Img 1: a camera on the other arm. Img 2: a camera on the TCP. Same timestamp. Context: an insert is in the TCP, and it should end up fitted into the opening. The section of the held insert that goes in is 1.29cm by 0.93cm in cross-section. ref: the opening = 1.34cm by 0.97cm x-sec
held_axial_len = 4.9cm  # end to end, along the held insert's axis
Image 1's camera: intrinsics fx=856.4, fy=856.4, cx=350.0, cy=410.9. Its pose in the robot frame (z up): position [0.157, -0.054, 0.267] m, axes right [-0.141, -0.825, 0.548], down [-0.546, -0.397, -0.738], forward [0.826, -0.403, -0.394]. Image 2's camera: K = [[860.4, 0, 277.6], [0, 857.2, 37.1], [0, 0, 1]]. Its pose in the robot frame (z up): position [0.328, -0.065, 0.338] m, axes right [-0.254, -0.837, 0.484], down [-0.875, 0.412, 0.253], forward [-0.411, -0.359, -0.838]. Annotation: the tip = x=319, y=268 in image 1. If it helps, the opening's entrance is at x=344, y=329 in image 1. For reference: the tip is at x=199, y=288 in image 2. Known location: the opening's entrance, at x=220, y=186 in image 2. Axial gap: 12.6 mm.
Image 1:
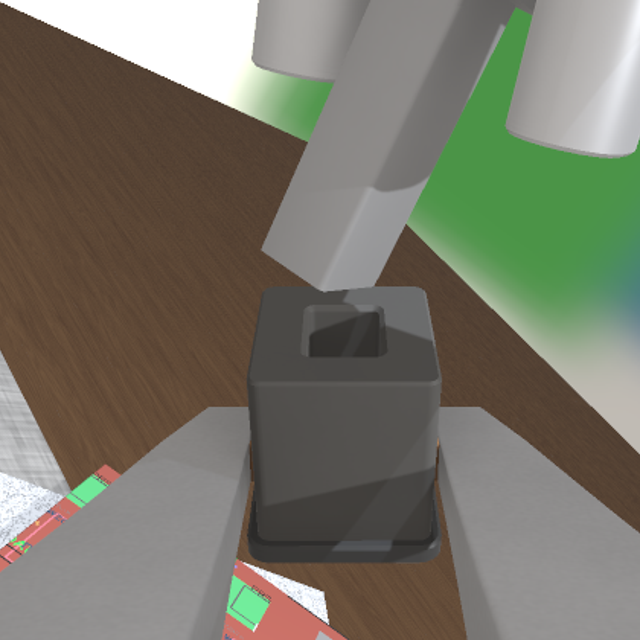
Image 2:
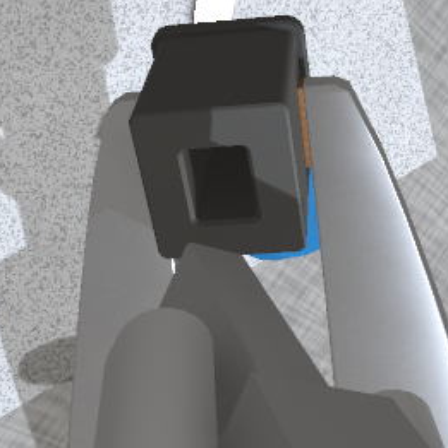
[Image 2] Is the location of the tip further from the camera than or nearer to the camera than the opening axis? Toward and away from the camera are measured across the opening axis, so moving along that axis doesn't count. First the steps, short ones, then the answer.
Image 2: tip at x=199, y=288, opening at x=220, y=186
Image 1: tip at x=319, y=268, opening at x=344, y=329
Let g be the gap along the axis, d the offset away from image 2's camera, and s the offset to the right in image 2
s ≈ 0.0 mm
In image 2 it looks 14.7 mm out along the axis: 0.6 g + 0.8 d = 14.7
In image 1 it looks 7.1 mm out along the axis: 0.88 g - 0.45 d - 0.14 s = 7.1
Solving: g = 12.6 mm, d = 8.9 mm
So: Further
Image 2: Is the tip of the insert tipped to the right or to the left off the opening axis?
Left
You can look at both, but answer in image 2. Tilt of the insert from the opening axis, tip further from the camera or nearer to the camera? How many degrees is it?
Further, 15°
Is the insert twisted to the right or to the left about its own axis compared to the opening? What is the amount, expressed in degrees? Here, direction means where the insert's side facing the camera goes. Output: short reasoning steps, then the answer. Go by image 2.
Across its tip, its midline runs from x=181, y=328 to x=217, y=248
Matched to the opening, that would run from x=206, y=325 to x=191, y=250
So it's rolled about 34° to the right
So: Right, 34°
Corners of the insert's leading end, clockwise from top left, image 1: x=258, y=248, x=318, y=247, x=376, y=286, x=321, y=291
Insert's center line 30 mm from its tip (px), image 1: x=441, y=11
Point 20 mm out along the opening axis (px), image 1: x=343, y=181
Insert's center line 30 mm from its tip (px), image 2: x=273, y=428
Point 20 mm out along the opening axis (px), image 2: x=201, y=277
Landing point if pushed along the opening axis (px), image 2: x=210, y=232
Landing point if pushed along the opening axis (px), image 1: x=321, y=362
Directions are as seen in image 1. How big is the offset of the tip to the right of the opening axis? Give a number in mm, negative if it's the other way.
-2.9
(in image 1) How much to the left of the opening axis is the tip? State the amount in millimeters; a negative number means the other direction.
2.9
